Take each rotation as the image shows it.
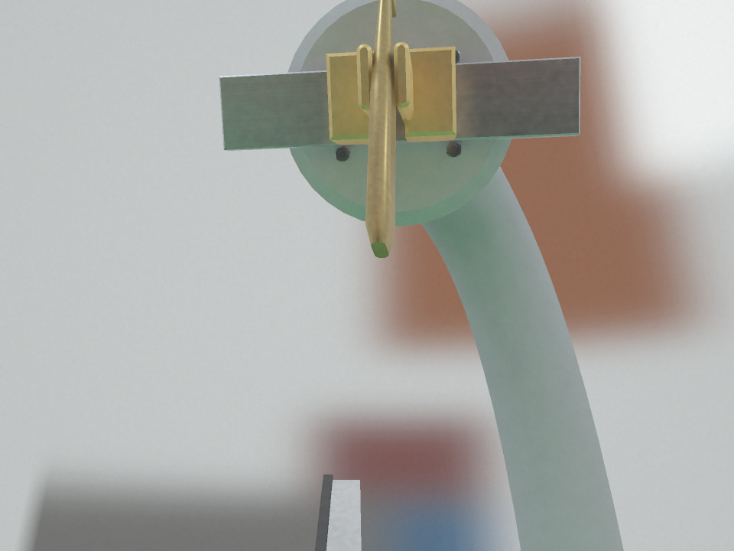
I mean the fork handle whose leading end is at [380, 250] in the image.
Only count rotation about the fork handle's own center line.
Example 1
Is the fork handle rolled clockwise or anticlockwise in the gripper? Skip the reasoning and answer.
anticlockwise
